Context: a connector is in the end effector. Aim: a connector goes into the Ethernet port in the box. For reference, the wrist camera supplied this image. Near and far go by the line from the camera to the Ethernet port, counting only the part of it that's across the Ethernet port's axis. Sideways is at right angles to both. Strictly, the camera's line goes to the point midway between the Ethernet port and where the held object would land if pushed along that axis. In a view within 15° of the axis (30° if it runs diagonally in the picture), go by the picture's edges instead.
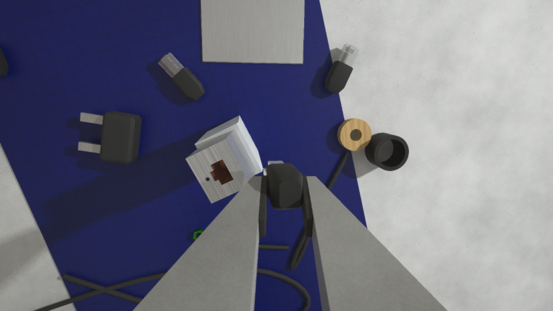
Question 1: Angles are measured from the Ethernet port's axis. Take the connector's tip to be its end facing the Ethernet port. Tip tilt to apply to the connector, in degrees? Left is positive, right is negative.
-8.1°
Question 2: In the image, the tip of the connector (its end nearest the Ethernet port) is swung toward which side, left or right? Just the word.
left
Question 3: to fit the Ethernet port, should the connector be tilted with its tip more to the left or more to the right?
right
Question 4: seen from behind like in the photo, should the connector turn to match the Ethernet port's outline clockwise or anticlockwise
anticlockwise
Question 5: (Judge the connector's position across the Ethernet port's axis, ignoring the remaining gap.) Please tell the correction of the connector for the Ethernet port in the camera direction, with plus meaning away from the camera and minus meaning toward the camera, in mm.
+15 mm
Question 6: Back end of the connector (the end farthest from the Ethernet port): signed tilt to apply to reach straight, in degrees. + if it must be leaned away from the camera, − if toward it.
10.0°
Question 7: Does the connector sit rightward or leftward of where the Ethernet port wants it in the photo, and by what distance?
Rightward, 24 mm
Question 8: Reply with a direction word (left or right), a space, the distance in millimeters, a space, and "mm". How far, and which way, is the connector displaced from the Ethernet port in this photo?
right 24 mm
